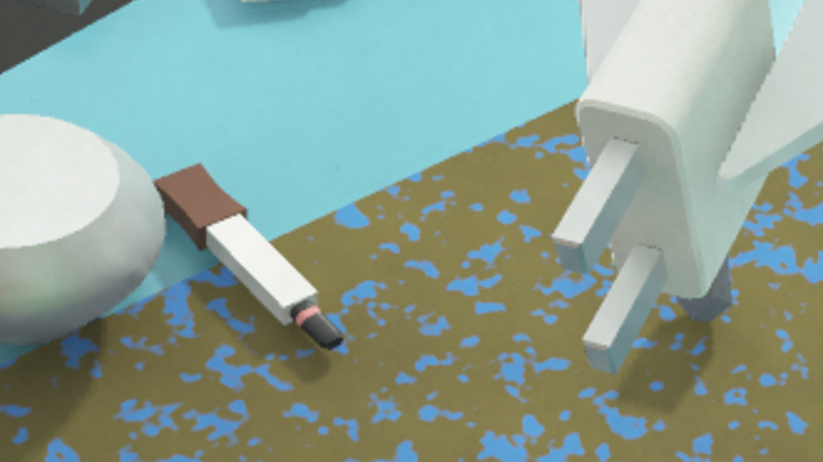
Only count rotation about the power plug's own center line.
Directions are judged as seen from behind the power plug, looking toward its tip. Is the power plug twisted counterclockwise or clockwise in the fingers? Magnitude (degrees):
Clockwise, 11.8°
